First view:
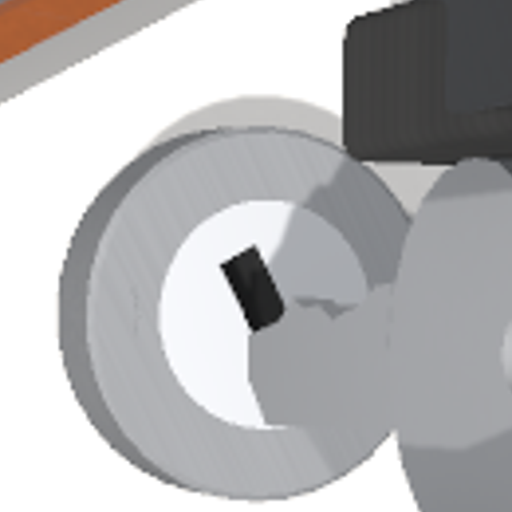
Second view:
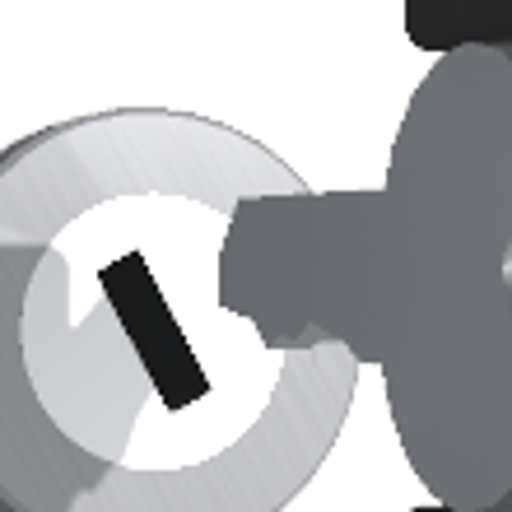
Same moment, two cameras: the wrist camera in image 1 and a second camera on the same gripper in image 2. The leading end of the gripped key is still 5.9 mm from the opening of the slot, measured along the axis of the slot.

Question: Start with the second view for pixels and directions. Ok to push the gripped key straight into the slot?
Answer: No. Tilt the gripped key's back end 3° up in the image, pivoting on its tip. Roll it 29° counterclockwise, as seen from its back end. Move the gripped key 2.0 mm down in the image and 2.7 mm towards the camera. Then slide it straight in.
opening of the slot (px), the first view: (266, 314)
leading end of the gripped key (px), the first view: (265, 356)
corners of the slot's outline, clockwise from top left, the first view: (219, 264), (255, 244), (312, 363), (277, 384)
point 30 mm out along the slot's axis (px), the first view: (494, 330)
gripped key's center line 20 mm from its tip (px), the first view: (407, 355)
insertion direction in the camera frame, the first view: [-0.38, -0.04, 0.92]
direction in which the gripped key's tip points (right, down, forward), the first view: [-0.36, 0.00, 0.93]
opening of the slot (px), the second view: (154, 331)
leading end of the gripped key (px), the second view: (238, 280)
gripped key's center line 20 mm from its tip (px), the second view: (397, 279)
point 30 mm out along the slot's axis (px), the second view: (369, 308)
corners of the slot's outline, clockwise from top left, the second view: (93, 272), (138, 247), (213, 390), (170, 416)
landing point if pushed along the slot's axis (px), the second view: (200, 286)
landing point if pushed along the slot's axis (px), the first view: (227, 352)
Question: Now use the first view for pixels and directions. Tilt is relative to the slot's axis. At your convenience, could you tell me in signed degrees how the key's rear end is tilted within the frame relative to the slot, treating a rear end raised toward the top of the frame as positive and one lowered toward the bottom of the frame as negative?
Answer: +2°
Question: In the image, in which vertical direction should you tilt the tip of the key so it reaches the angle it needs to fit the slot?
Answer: Up
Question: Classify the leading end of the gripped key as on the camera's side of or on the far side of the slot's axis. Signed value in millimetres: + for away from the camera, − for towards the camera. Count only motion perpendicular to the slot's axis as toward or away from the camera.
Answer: -2.3
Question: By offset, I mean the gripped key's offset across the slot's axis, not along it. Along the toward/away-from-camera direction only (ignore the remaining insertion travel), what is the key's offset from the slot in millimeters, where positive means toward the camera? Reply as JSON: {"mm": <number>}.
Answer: {"mm": 2.3}
